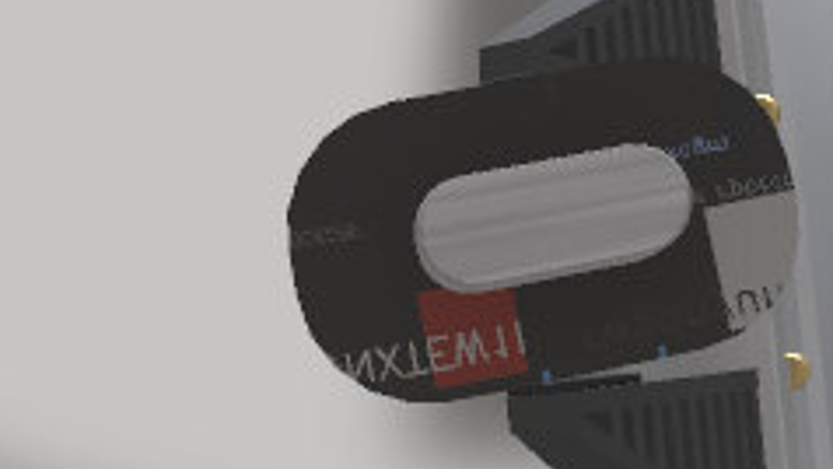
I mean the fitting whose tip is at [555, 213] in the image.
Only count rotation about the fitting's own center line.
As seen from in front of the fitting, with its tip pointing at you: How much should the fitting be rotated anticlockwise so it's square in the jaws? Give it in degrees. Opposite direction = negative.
-7
